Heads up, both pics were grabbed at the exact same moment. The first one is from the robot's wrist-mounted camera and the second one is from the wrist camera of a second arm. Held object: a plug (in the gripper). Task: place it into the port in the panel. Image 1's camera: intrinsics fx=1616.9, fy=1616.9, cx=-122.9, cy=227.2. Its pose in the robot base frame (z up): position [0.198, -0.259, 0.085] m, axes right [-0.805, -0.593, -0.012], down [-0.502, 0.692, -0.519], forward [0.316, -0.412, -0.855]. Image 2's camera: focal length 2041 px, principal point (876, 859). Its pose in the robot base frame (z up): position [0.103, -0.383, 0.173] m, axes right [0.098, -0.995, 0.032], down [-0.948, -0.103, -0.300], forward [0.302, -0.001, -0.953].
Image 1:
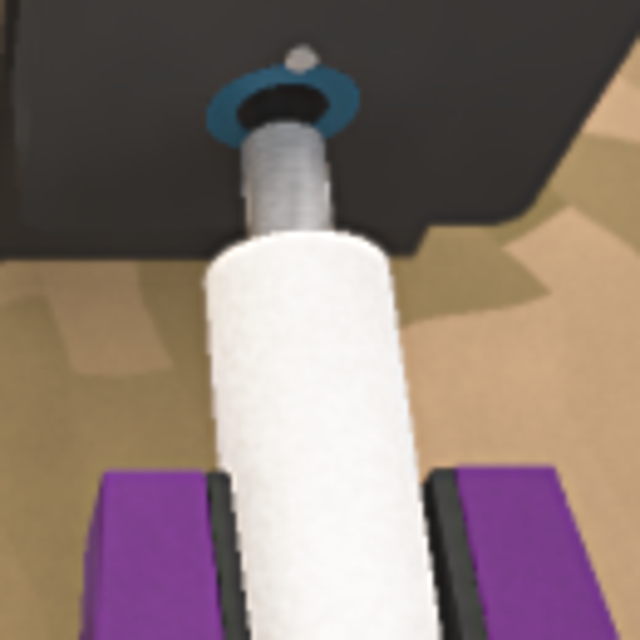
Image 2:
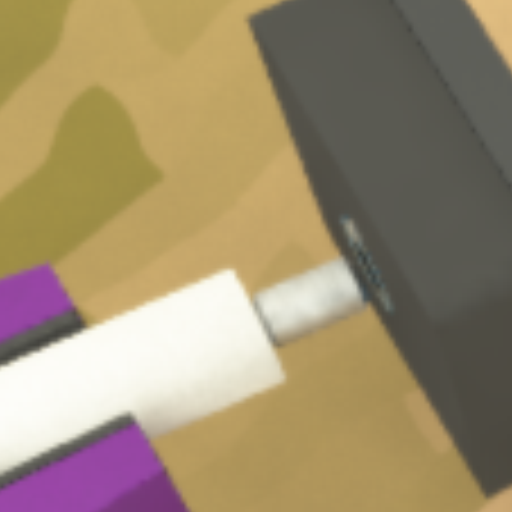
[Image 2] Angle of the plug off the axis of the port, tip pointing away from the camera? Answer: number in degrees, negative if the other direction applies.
-2
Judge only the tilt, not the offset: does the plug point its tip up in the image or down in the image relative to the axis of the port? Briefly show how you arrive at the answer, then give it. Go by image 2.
Tip at (361, 280)
30 mm back along its center line: (78, 403)
If it were straight, that would be at (83, 414)
The difference has a component of 12.0 px up in the image
At about 11.02 px/mm, that's 12.0 / 11.02 = 1.1 mm
Its back end leans asin(1.1 / 30) = 2° that way, so its tip points down in the image
Final answer: down
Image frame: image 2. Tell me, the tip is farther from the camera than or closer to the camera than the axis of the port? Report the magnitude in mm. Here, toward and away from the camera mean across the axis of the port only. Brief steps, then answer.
Image 2: tip at (361, 280), port at (367, 265)
Image 1: tip at (280, 136), port at (282, 109)
Let g be the gap along the axis, d the offset away from image 2's camera, and s the offset downward in image 2
s ≈ 1.0 mm
In image 2 it looks 1.2 mm out along the axis: 0.99 g + 0.1 d = 1.2
In image 1 it looks -0.4 mm across the axis (right is positive): -0.78 d + 0.63 s = -0.4
Solving: g = 1.1 mm, d = 1.3 mm
Final answer: farther, 1.3 mm
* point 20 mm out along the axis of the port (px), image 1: (326, 375)
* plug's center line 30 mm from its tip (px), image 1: (326, 558)
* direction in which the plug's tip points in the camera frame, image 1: [0.04, -0.86, 0.52]
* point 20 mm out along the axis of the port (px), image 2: (183, 354)
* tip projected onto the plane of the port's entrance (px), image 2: (371, 275)
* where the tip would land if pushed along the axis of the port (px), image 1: (278, 123)
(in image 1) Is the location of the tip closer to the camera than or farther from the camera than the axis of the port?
farther
